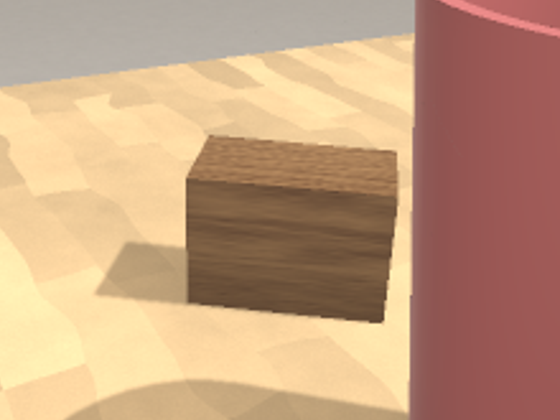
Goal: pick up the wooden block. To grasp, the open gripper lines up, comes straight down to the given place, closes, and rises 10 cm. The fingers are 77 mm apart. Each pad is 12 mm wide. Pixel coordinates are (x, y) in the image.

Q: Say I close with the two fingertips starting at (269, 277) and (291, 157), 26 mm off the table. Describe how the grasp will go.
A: It's held firmly, and lifts cleanly.
